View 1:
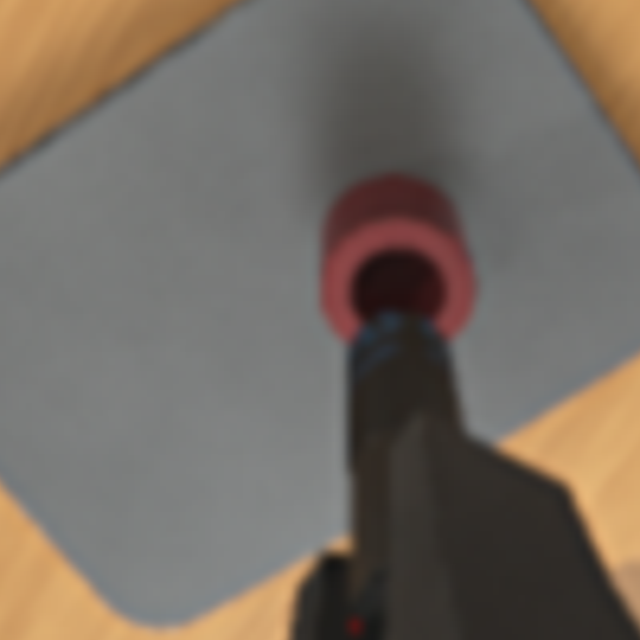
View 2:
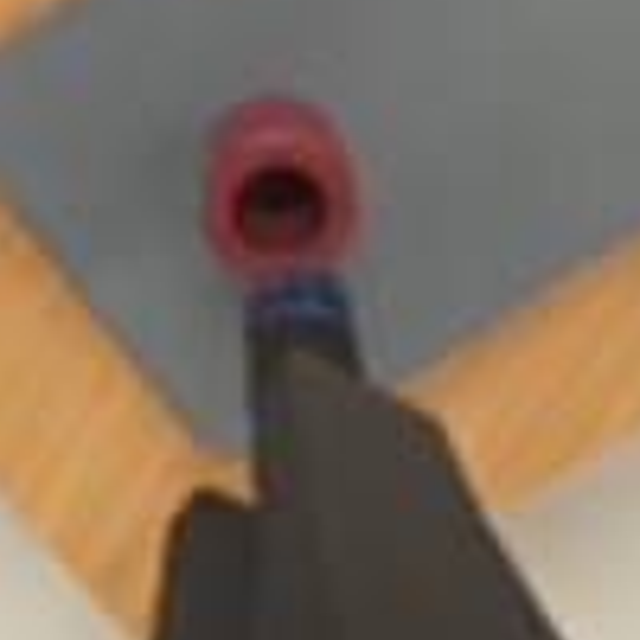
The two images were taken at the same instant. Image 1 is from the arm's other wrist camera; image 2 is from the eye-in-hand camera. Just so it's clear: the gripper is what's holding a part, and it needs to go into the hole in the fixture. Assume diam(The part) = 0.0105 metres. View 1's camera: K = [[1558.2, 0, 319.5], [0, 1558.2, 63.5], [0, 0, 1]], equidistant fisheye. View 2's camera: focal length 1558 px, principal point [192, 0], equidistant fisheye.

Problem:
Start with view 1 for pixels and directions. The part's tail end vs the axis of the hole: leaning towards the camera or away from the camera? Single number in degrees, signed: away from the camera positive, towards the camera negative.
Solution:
0
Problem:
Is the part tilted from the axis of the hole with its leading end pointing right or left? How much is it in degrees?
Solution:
0°
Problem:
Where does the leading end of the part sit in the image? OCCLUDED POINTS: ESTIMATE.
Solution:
[398, 359]
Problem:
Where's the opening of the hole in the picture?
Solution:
[398, 292]
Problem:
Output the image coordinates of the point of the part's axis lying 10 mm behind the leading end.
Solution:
[403, 406]
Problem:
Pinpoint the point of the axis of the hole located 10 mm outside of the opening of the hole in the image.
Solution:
[402, 328]
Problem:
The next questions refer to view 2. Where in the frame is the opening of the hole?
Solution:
[279, 211]
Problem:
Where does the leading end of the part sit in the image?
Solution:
[297, 309]
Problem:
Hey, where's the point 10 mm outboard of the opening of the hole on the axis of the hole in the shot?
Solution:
[283, 247]
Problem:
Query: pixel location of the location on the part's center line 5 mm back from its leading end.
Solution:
[299, 332]
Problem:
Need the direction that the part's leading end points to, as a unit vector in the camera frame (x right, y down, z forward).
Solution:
[0.01, -0.24, 0.97]
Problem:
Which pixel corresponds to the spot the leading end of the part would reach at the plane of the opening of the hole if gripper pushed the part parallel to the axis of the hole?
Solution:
[286, 226]
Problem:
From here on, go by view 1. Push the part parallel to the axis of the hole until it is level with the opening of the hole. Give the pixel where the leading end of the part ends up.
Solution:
[390, 277]
